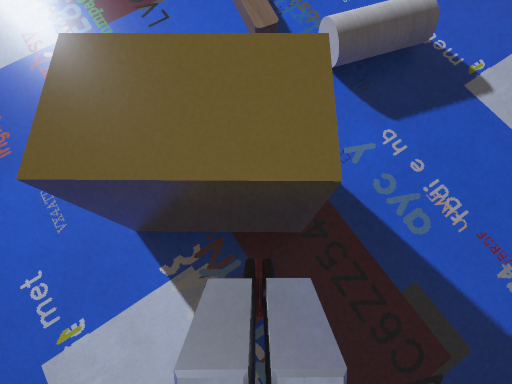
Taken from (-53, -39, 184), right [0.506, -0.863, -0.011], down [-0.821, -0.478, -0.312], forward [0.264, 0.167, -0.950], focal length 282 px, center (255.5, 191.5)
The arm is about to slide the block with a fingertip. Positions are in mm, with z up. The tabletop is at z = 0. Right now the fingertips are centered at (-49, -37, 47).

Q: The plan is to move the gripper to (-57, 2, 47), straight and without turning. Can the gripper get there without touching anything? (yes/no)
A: yes

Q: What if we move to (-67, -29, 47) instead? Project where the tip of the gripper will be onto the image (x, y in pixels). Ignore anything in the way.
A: (222, 302)

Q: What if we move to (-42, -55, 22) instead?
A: (294, 281)
